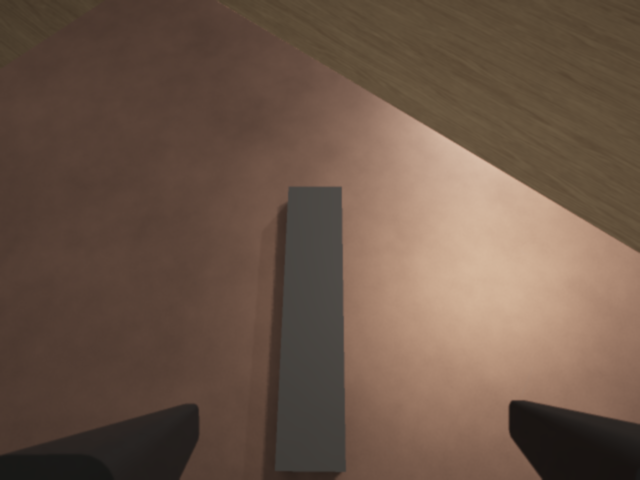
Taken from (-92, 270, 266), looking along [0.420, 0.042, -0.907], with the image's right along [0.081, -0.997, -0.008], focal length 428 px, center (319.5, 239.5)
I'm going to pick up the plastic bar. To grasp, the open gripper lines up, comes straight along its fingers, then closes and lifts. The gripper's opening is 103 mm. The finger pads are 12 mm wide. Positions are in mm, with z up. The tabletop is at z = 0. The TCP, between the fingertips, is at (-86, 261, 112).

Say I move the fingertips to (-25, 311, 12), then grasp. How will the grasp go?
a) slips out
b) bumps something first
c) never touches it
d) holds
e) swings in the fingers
d
